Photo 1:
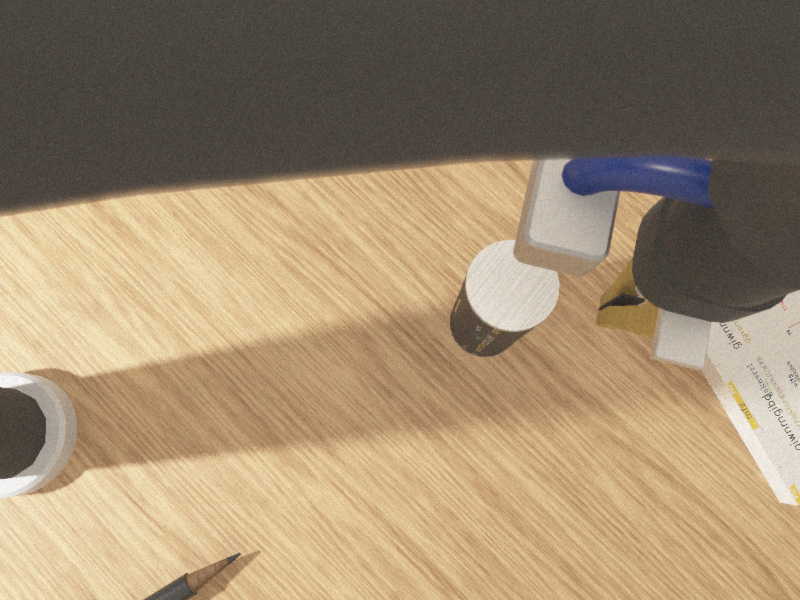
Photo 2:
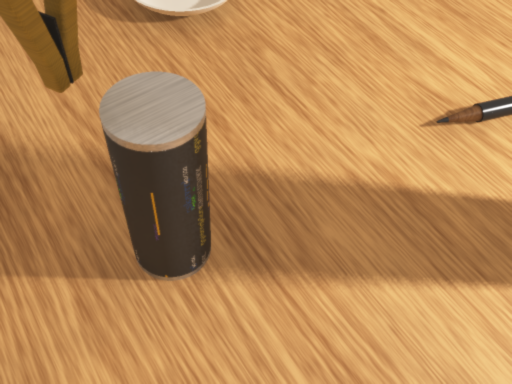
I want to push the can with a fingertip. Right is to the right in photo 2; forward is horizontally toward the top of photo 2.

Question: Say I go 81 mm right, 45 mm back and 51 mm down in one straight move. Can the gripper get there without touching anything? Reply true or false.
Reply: false
